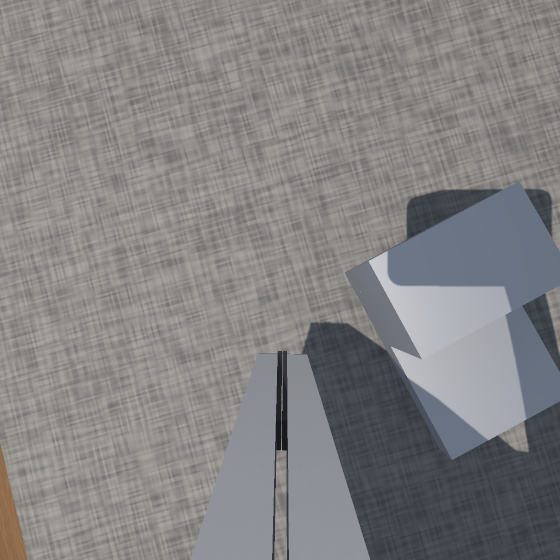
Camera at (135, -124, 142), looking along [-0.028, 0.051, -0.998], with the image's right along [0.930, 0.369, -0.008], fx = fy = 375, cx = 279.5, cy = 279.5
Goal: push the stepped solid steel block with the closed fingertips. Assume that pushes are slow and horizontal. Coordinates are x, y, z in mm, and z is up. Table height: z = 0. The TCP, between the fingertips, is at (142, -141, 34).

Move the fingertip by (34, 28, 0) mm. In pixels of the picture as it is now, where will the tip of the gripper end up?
(429, 319)

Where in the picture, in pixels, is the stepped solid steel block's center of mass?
(450, 302)

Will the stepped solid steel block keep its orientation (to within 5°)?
Yes

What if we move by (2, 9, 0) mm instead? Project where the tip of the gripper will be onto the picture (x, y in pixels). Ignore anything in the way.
(299, 340)
